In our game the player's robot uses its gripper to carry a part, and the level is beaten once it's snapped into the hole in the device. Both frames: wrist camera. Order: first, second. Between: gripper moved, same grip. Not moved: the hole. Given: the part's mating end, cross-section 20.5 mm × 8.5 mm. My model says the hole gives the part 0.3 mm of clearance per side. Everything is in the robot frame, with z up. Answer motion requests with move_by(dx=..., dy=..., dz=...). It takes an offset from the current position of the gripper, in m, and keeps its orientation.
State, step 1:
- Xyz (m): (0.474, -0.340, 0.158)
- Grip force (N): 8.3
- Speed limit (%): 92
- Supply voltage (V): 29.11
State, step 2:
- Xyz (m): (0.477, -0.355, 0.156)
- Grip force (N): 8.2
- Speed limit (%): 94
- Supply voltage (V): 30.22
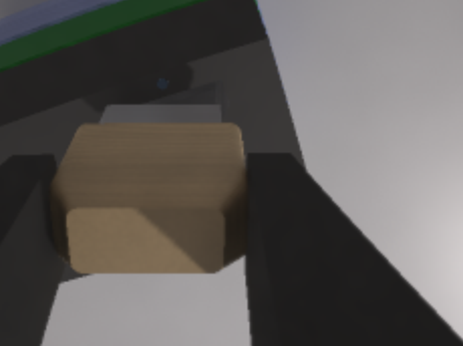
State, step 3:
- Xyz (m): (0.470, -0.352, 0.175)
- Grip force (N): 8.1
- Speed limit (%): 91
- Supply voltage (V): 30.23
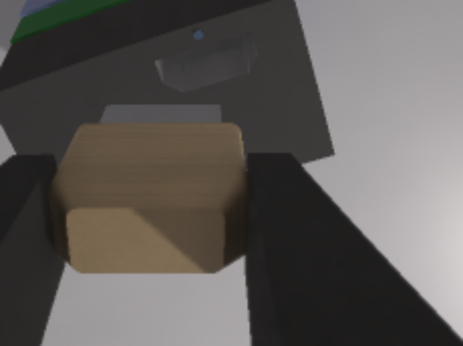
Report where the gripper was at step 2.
(0.477, -0.355, 0.156)

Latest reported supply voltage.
30.23 V
